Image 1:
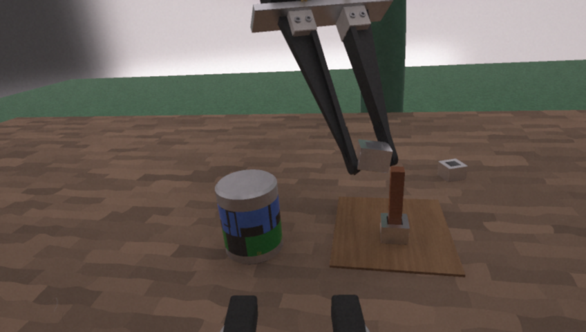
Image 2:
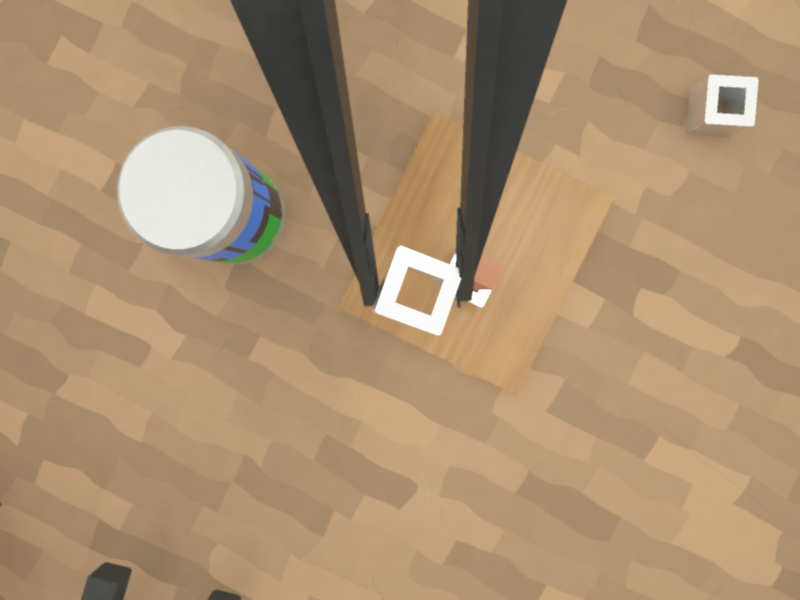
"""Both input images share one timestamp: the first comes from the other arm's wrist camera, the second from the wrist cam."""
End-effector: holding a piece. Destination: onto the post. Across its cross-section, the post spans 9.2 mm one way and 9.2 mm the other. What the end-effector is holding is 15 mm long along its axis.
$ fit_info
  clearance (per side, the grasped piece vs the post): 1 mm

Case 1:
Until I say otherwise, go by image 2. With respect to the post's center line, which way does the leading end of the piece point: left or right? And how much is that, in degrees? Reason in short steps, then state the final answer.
Leading end at (411, 291)
10 mm back along its center line: (416, 291)
If it were straight, that would be at (411, 291)
The difference has a component of 5.9 px right
At about 3.44 px/mm, that's 5.9 / 3.44 = 1.7 mm
Its tail end leans asin(1.7 / 10) = 10° that way, so its leading end points left
Answer: left, 10 deg
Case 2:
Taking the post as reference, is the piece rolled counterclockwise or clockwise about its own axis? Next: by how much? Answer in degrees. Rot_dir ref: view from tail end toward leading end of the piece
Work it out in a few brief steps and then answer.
Across its leading end, its midline runs from (400, 321) to (422, 262)
Matched to the post, that would run from (397, 320) to (425, 263)
So it's rolled about 6° counterclockwise
Answer: counterclockwise, 6 deg
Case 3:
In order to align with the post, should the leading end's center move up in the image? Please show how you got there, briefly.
Leading end at (411, 291), post at (485, 271)
Gap along the axis ≈ 9.8 mm
Pushed straight on, it lands at (411, 291)
Its miss has a component of 20.8 px down in the image
Scale that way ≈ 3.03 px/mm
Offset = 20.8 / 3.03 = 6.9 mm
Answer: yes
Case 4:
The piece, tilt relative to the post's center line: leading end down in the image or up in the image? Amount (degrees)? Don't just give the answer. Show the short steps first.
Leading end at (411, 291)
10 mm back along its center line: (416, 291)
If it were straight, that would be at (411, 291)
The difference has a component of 0.5 px up in the image
At about 3.44 px/mm, that's 0.5 / 3.44 = 0.1 mm
Its tail end leans asin(0.1 / 10) = 1° that way, so its leading end points down in the image
Answer: down, 1 deg
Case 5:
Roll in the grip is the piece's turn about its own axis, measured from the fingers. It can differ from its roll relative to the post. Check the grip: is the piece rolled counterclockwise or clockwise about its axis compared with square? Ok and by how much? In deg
clockwise, 23 deg
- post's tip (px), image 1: (397, 169)
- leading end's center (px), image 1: (370, 166)
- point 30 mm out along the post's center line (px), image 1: (400, 128)
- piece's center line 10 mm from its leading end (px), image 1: (373, 151)
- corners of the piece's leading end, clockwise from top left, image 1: (354, 159), (383, 162), (388, 173), (357, 169)
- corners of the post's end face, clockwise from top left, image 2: (479, 252), (504, 264), (492, 289), (466, 277)
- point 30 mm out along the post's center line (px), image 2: (501, 266)
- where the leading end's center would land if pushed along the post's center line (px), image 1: (370, 179)
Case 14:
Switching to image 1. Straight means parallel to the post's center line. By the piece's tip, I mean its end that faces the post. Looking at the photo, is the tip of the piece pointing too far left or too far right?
It's pointing too far left.
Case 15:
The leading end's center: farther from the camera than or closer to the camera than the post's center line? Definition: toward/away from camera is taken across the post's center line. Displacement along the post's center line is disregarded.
closer
